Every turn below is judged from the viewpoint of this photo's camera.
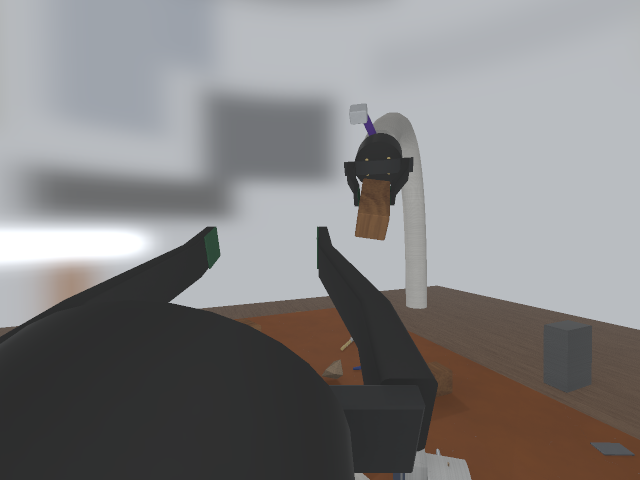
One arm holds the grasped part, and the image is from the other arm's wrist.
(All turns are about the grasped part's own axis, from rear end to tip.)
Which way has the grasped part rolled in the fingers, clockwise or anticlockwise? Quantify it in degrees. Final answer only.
clockwise, 11°
